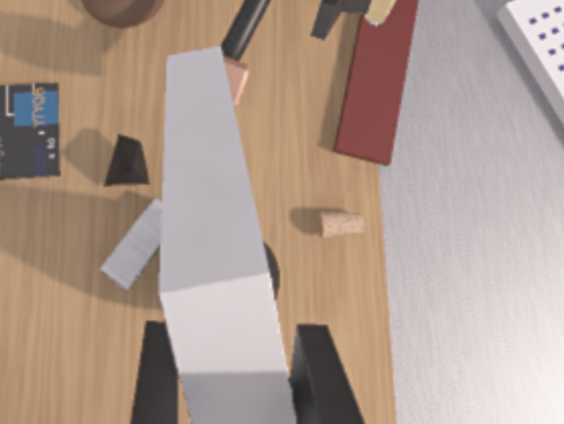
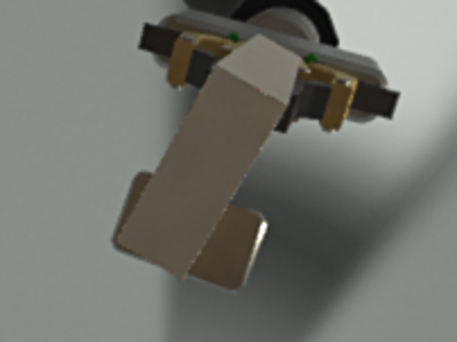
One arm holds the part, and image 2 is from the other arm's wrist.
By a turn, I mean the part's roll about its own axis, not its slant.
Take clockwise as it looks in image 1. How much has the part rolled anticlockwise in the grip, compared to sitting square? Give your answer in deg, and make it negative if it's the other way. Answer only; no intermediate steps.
14

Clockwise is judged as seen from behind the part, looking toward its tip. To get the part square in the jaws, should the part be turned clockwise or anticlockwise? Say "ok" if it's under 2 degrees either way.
Clockwise
